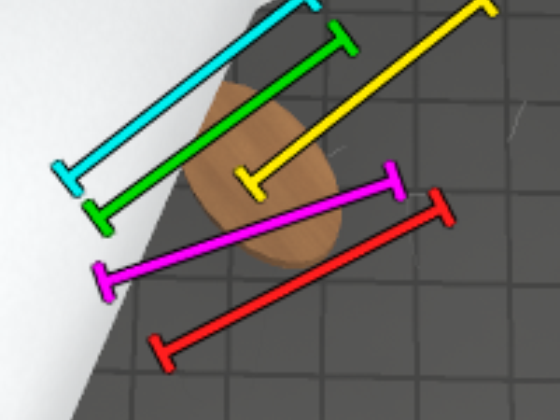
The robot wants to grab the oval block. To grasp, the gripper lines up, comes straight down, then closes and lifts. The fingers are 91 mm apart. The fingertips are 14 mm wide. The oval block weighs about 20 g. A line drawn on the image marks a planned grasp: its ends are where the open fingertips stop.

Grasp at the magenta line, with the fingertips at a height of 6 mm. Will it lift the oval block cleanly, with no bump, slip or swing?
Yes.
